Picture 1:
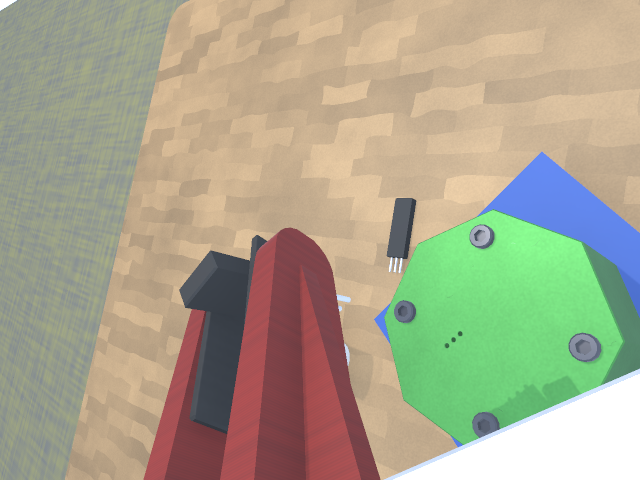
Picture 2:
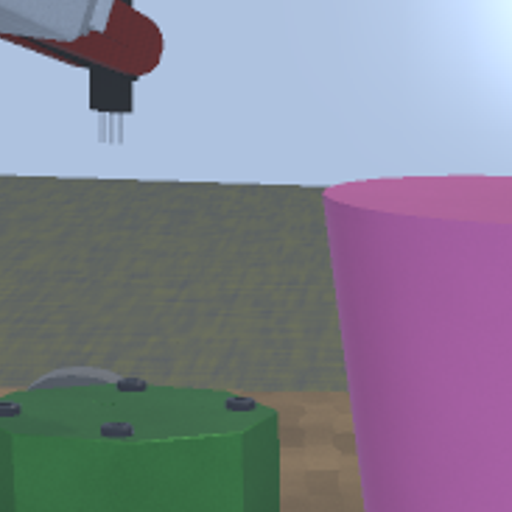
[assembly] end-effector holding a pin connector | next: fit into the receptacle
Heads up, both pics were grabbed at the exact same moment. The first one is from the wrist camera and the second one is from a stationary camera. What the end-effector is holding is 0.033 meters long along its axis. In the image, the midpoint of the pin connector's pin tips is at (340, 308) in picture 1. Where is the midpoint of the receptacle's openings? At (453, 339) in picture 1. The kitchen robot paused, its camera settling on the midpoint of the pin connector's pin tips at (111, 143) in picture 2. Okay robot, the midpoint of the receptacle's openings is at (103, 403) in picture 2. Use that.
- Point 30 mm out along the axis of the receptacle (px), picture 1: (392, 332)
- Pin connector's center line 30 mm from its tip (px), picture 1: (210, 281)
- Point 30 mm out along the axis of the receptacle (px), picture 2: (98, 262)
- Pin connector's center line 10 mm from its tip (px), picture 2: (110, 93)
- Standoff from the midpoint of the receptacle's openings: 55.0 mm
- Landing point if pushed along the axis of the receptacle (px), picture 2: (120, 406)
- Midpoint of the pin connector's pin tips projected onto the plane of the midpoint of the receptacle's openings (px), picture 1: (468, 329)
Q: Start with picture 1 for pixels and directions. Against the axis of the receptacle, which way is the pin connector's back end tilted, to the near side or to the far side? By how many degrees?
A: Far side, 1°
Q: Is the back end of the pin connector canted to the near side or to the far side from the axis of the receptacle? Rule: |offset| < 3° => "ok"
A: ok
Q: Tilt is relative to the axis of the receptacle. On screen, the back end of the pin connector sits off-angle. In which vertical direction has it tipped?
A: Up
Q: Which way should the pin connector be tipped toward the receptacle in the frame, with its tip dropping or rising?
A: rising
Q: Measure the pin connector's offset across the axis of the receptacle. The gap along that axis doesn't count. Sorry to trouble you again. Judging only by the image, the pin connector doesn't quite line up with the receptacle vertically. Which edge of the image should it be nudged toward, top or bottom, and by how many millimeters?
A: Bottom, 3.4 mm
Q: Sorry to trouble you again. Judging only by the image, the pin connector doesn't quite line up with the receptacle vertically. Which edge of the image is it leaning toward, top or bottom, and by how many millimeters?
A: Top, 3.4 mm
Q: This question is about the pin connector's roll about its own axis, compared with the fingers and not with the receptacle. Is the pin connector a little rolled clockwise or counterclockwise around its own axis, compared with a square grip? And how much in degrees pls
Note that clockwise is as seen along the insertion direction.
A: Counterclockwise, 12°
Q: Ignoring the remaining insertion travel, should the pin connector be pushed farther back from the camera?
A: Yes.
